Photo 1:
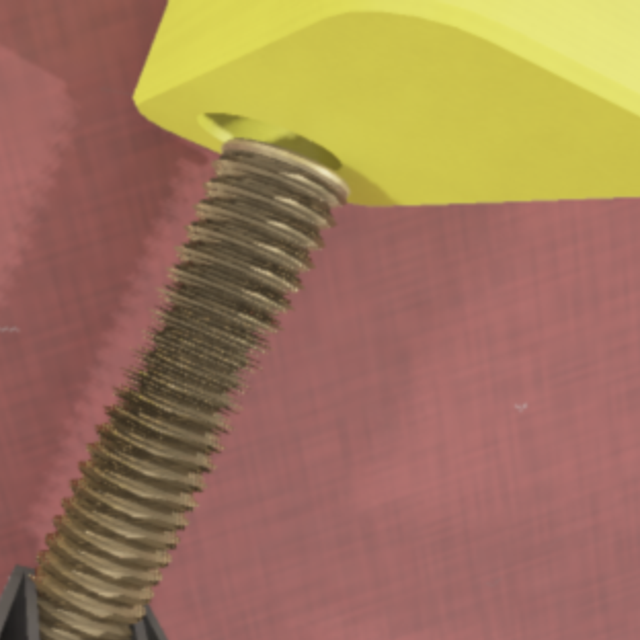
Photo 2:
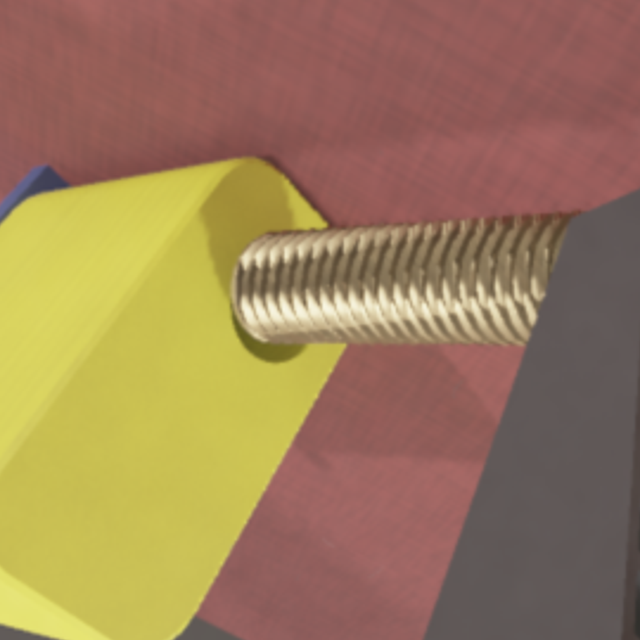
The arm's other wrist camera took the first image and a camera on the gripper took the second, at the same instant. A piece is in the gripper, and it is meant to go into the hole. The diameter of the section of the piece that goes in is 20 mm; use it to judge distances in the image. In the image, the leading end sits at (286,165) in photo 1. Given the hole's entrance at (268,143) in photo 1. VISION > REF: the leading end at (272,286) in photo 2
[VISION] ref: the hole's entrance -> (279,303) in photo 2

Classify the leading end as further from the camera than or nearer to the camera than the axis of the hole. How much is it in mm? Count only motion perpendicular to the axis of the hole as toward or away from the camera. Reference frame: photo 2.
2.7 mm nearer

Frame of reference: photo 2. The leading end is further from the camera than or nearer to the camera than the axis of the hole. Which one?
Nearer
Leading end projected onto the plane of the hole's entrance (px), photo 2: (267,286)

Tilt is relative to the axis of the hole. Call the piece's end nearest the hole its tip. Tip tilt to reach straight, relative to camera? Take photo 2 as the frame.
2° away from the camera.

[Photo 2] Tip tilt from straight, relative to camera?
2° toward the camera.
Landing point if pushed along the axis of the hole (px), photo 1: (291,154)
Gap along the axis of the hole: 1.6 mm

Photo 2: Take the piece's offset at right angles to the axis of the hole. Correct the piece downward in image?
Yes

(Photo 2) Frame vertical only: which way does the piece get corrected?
Toward the bottom
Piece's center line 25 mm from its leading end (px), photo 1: (209,329)
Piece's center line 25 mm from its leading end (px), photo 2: (376,283)

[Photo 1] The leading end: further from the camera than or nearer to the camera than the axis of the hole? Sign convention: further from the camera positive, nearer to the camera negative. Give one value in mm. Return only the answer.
2.0

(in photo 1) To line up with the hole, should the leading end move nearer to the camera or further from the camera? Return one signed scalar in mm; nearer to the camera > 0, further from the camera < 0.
2.0

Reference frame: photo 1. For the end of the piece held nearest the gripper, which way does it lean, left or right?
left

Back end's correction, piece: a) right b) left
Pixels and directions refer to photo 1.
a
